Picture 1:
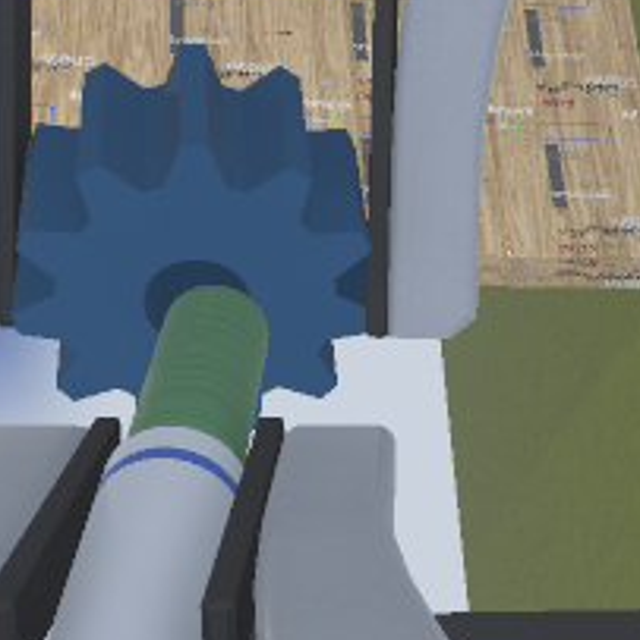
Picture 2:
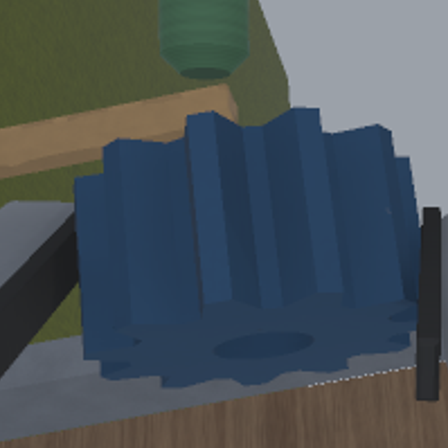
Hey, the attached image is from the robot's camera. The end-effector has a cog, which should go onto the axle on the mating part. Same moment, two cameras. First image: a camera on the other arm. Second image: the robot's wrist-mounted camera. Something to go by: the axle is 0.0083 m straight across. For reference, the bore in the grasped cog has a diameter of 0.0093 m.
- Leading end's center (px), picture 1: [197, 303]
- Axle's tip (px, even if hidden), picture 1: [218, 323]
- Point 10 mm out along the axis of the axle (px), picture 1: [231, 273]
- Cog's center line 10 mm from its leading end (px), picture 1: [195, 235]
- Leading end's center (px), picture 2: [245, 180]
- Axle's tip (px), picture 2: [205, 73]
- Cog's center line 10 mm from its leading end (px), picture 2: [256, 280]
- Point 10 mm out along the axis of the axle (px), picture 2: [207, 179]
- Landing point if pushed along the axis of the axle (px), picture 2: [243, 79]
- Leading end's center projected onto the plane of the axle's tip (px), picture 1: [182, 353]
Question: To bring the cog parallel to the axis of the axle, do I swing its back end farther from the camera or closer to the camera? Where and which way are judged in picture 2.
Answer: Farther
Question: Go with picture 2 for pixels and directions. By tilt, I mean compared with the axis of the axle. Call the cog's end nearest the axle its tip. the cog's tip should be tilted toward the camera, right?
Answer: yes
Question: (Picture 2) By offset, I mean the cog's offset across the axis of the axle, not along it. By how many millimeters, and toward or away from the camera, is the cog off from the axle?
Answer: 2 mm away from the camera.
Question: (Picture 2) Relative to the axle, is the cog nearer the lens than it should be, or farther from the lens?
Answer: Farther
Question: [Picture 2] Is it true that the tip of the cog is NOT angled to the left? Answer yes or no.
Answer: no
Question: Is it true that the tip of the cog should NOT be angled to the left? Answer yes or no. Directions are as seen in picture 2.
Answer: yes
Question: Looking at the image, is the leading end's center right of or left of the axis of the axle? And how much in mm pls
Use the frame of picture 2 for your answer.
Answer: 4 mm right
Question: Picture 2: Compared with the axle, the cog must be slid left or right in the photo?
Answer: Left
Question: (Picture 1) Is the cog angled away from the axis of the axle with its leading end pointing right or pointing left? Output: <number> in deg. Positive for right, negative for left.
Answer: 10
